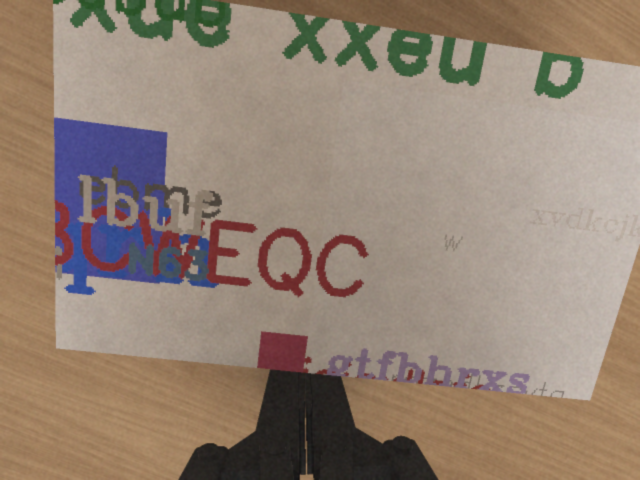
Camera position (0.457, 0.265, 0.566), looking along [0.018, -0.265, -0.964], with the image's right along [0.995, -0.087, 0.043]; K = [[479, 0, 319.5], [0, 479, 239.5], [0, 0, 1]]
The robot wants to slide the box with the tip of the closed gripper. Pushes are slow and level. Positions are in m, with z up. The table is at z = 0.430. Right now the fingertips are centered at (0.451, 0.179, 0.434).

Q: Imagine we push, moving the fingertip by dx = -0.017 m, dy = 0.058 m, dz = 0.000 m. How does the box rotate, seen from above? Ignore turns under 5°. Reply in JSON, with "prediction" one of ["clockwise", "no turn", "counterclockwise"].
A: {"prediction": "clockwise"}
